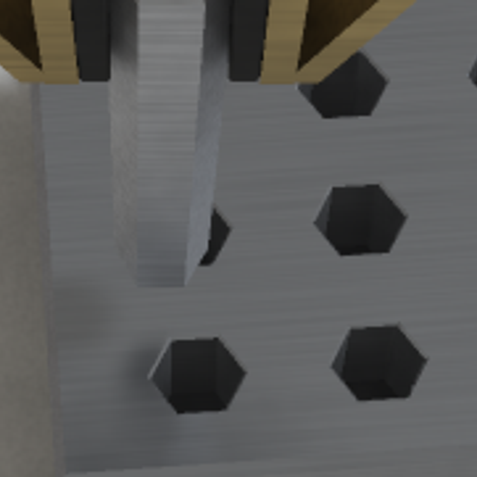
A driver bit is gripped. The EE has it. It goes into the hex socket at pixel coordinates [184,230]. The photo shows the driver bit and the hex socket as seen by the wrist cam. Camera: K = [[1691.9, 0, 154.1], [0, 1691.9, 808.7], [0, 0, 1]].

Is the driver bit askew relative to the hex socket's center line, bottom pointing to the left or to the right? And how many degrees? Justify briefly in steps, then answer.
Bottom at (161, 250)
30 mm back along its center line: (167, 82)
If it were straight, that would be at (160, 1)
The difference has a component of 7.8 px to the right
At about 13.79 px/mm, that's 7.8 / 13.79 = 0.6 mm
Its upper end leans asin(0.6 / 30) = 1° that way, so its bottom points to the left
Answer: 1° left
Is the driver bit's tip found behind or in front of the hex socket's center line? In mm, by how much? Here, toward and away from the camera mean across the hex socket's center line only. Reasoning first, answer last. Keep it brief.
Bottom at (161, 250), hex socket at (184, 230)
Gap along the axis ≈ 9.7 mm
Pushed straight in, it lands at (161, 311)
Its miss has a component of 81.6 px toward the viewer
Scale that way ≈ 9.01 px/mm
Offset = 81.6 / 9.01 = 9.1 mm
Answer: 9.1 mm in front
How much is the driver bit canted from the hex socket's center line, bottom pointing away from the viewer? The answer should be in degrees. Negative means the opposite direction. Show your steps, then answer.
Bottom at (161, 250)
30 mm back along its center line: (167, 82)
If it were straight, that would be at (160, 1)
The difference has a component of 73.9 px toward the viewer
At about 11.41 px/mm, that's 73.9 / 11.41 = 6.5 mm
Its upper end leans asin(6.5 / 30) = 13° that way, so its bottom points away from the viewer
Answer: +13
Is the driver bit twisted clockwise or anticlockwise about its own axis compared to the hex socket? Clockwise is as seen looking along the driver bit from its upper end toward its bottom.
Clockwise
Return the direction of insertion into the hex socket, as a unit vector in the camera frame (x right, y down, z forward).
[0.01, 0.29, 0.96]
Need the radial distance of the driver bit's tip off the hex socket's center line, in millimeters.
9.3
